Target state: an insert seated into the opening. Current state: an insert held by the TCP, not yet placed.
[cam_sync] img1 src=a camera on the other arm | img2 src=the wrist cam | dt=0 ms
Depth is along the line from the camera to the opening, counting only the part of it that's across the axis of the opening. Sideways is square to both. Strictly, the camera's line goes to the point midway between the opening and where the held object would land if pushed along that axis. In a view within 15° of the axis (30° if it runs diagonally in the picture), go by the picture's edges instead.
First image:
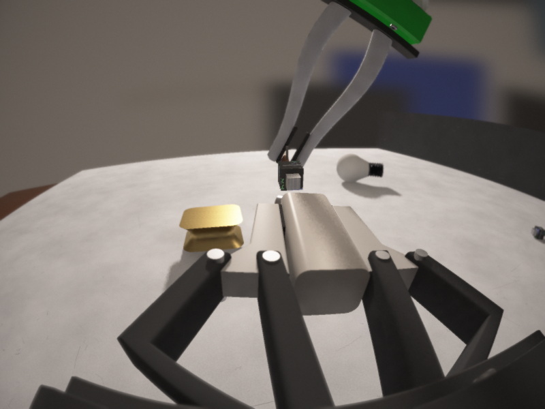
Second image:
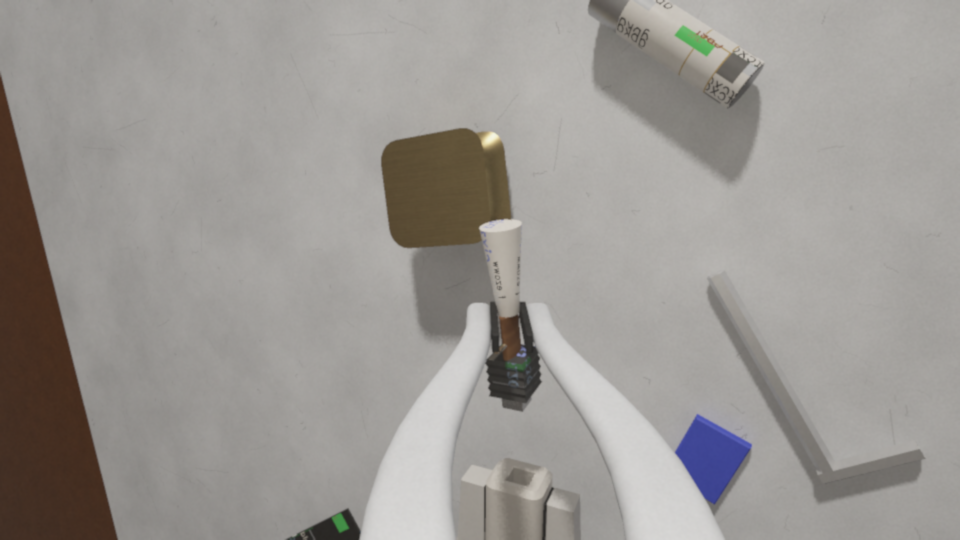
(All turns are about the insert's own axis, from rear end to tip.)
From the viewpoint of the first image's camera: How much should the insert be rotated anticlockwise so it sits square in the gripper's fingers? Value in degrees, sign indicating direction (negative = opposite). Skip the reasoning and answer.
-28
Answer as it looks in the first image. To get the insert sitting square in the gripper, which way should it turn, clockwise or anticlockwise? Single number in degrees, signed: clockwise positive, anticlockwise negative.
+28
